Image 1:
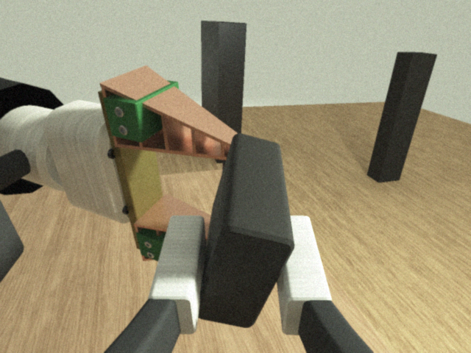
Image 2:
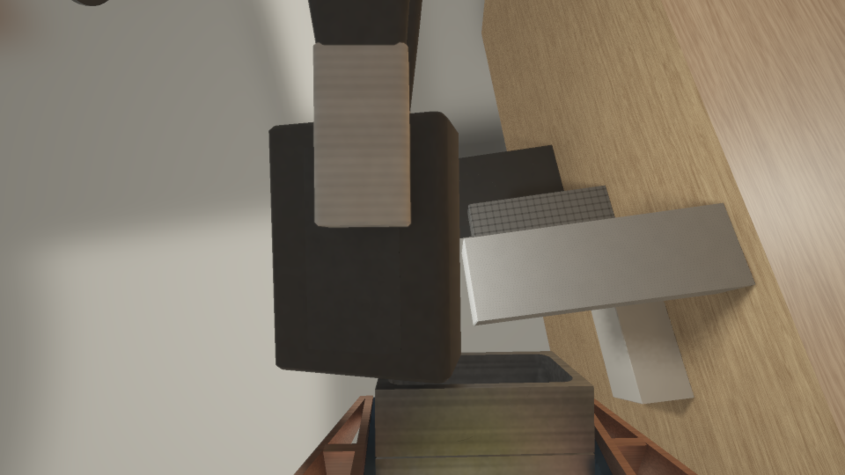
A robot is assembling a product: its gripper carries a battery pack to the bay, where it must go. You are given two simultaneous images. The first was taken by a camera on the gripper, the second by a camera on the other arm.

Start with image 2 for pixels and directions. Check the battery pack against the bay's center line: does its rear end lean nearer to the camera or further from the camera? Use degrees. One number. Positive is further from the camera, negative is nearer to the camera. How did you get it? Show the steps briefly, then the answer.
If it were straight, the battery pack would be seen about 72° from end-on
It's seen about 70° from end-on
Its rear end leans 72 - 70 = 2° nearer to the camera, so its leading end points further from the camera
Answer: -2

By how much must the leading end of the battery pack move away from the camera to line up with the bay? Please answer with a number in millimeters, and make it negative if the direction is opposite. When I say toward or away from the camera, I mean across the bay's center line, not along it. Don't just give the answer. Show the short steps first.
Image 2: leading end at [371, 361], bay at [475, 367]
Image 1: leading end at [244, 178], bay at [249, 219]
Let g be the gap along the axis, d the offset away from image 2's camera, and s the offset to the right in image 2
s ≈ -22.5 mm
In image 2 it looks 0.5 mm out along the axis: 0.95 g + 0.32 d + 0.04 s = 0.5
In image 1 it looks -1.4 mm across the axis (right is positive): 1.0 d - 0.06 s = -1.4
Solving: g = 2.4 mm, d = -2.8 mm
Answer: 2.8

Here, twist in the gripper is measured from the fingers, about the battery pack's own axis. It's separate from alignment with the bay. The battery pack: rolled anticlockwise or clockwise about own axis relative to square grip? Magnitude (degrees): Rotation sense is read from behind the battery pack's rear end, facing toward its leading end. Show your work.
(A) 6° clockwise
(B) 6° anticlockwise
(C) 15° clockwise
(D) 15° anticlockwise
Across its leading end, its midline runs from [298, 356] to [452, 368]
Square in the fingers, that would run from [288, 363] to [453, 360]
So it's rolled about 15° clockwise
Answer: C

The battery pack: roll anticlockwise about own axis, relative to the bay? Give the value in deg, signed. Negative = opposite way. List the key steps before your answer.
Across its leading end, its midline runs from [298, 356] to [452, 368]
Matched to the bay, that would run from [288, 363] to [453, 360]
So it's rolled about 15° clockwise
Answer: -15
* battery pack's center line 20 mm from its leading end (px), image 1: [242, 212]
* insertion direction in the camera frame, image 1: [0.01, -0.55, 0.83]
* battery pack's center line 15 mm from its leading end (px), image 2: [369, 291]
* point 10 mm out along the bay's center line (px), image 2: [475, 322]
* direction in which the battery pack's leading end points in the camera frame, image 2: [0.02, 1.00, 0.03]
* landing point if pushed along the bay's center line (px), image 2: [371, 373]
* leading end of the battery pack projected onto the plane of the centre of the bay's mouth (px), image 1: [244, 174]

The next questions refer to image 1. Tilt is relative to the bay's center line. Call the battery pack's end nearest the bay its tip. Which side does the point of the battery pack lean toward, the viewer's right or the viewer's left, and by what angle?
The viewer's right, 2°
